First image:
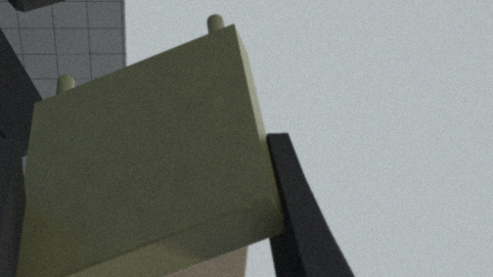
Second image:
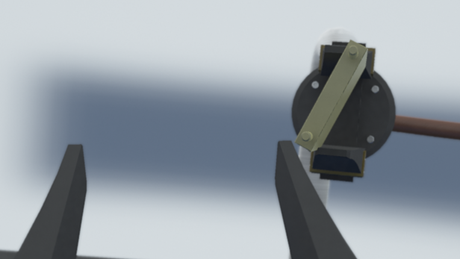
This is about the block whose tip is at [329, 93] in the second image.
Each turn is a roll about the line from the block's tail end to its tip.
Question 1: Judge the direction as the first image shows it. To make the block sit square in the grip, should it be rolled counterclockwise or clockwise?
clockwise
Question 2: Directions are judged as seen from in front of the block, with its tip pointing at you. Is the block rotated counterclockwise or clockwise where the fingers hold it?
clockwise
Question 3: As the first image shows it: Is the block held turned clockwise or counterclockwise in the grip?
counterclockwise
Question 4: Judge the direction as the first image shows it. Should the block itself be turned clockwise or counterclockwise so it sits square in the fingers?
clockwise
